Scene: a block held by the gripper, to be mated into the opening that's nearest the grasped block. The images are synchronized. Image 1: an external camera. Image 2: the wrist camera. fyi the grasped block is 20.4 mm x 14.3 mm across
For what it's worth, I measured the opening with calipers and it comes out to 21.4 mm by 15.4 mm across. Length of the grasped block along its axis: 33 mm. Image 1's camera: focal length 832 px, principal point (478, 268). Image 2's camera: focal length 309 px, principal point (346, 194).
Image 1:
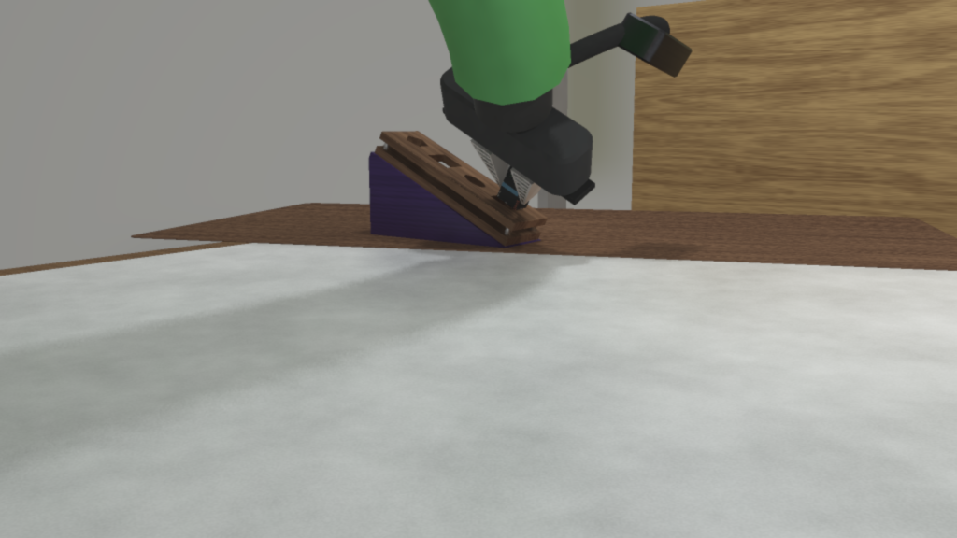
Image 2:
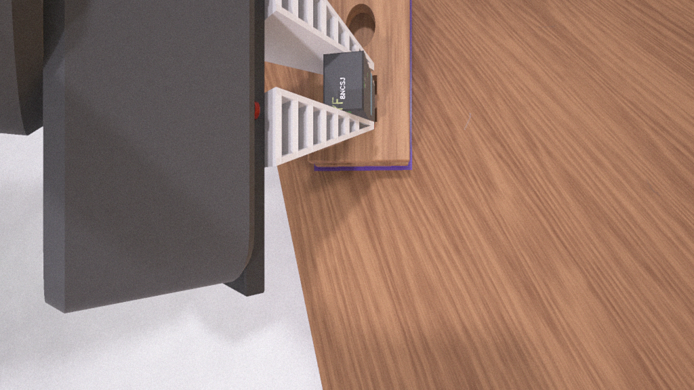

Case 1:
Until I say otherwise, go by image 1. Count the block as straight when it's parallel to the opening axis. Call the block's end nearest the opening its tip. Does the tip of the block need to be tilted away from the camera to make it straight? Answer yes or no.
no
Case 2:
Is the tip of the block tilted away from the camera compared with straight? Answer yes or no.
yes
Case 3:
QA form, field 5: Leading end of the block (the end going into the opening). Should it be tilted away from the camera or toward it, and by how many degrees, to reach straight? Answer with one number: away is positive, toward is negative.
-4°
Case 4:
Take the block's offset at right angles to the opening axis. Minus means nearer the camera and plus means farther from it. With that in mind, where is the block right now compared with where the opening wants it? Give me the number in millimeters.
-3 mm
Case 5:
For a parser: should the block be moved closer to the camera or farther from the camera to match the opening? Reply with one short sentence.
It should be moved farther from the camera.
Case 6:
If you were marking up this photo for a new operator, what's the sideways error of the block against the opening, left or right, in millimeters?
Right, 4 mm
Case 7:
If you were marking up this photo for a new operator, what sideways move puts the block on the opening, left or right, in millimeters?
Left, 4 mm
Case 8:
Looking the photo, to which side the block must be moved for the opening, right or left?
Left
